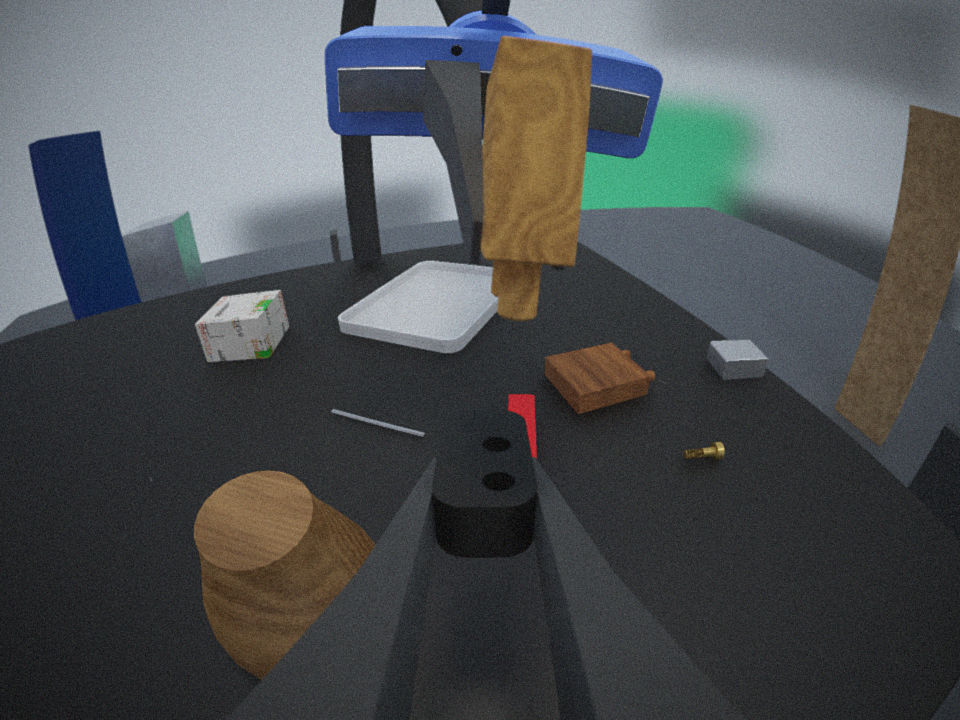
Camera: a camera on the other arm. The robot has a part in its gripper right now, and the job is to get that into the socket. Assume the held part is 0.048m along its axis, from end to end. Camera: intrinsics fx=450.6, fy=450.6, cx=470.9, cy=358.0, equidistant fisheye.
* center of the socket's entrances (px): (497, 461)
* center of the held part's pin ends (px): (511, 305)
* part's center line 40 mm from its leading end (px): (527, 105)
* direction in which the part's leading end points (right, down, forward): [-0.07, 0.93, 0.35]
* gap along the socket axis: 0.041 m
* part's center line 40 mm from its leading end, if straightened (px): (509, 104)
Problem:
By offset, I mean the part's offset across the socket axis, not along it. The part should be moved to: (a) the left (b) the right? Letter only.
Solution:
a
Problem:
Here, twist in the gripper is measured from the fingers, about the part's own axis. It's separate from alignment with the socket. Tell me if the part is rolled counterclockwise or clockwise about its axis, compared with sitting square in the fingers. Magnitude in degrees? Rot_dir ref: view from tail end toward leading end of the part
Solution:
0.0°
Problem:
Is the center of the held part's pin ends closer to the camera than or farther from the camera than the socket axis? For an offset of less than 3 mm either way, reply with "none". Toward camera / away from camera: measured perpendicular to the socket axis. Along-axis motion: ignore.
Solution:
closer
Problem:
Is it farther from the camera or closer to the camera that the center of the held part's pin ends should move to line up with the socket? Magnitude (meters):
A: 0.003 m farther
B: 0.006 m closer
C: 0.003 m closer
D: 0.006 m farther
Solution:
D
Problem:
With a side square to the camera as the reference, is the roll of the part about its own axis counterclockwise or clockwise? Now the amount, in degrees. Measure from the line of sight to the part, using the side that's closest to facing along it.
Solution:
counterclockwise, 7.7°
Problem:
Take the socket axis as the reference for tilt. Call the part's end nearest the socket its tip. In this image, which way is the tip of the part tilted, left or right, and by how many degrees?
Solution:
Left, 5.1 degrees
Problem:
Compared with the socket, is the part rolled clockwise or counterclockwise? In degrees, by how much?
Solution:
counterclockwise, 2.8°
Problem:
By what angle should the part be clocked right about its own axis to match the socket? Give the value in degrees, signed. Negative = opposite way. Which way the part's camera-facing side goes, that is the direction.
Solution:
-2.8
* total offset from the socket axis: 0.007 m
